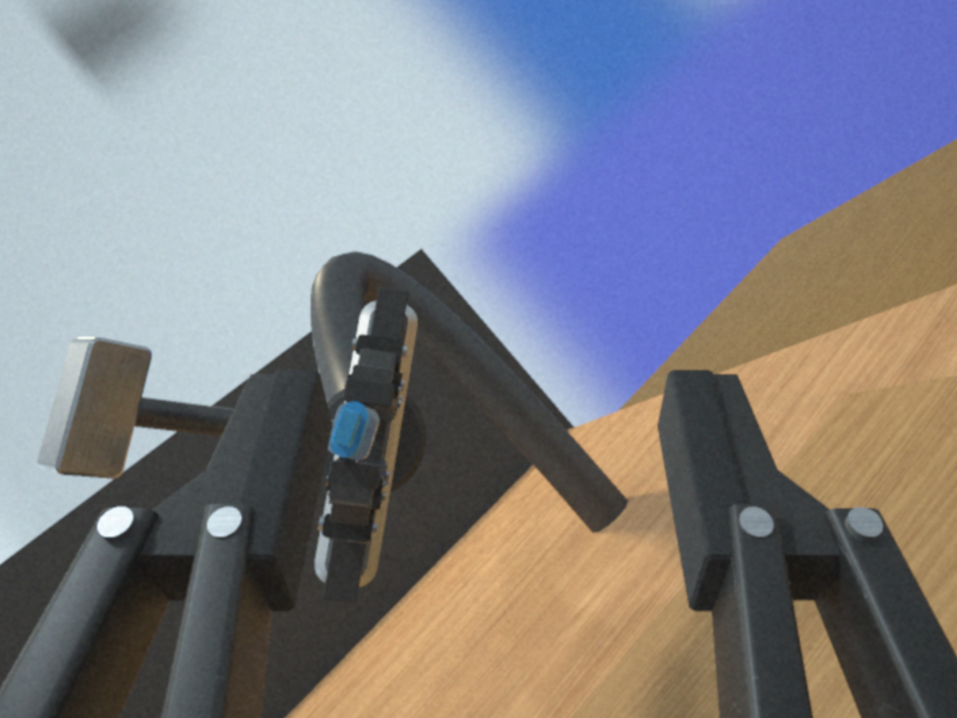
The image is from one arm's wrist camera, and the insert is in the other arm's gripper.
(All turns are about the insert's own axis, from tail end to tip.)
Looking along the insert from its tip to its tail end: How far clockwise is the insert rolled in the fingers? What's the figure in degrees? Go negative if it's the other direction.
8

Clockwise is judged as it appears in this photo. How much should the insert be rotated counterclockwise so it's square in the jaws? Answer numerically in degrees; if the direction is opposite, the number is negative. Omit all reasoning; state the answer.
8

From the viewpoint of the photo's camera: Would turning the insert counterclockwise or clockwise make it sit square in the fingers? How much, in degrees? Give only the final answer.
Counterclockwise, 8 deg

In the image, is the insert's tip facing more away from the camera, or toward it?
Toward

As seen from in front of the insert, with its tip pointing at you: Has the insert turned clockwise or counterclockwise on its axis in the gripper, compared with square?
Clockwise
